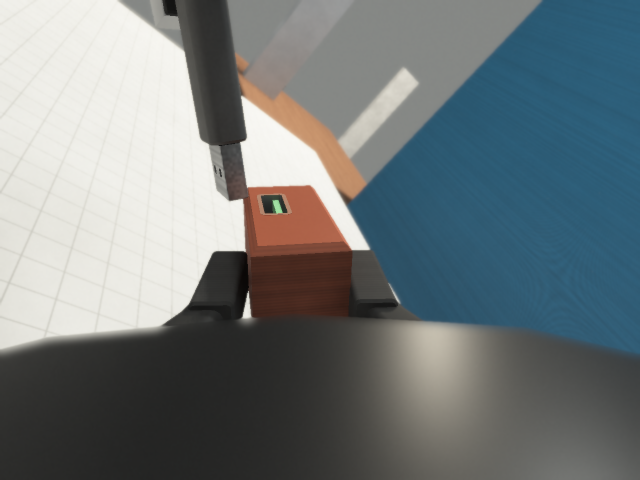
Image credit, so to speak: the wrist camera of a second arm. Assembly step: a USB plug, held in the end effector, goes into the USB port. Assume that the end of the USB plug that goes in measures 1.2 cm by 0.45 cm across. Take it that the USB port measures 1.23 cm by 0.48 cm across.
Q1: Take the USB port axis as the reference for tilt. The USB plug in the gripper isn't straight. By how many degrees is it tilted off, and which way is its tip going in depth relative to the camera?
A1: 3.7°, tip toward the camera
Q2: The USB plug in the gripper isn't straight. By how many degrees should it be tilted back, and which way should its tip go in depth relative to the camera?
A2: 3.7°, tip away from the camera
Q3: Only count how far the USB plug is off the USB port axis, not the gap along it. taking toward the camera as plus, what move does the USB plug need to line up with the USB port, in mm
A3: +4.8 mm
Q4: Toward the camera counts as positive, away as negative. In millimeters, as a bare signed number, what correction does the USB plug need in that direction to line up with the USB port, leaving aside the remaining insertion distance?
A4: 4.8
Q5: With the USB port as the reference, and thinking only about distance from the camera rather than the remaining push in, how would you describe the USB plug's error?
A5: Further from the camera than the target
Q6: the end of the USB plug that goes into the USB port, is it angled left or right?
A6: right
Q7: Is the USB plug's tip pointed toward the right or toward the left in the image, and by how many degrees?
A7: Toward the right, 6.1°
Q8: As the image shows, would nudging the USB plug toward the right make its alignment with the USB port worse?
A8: No
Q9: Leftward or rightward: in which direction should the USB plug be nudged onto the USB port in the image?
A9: Rightward
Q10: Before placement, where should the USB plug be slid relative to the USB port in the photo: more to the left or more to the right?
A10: It should be slid more to the right.
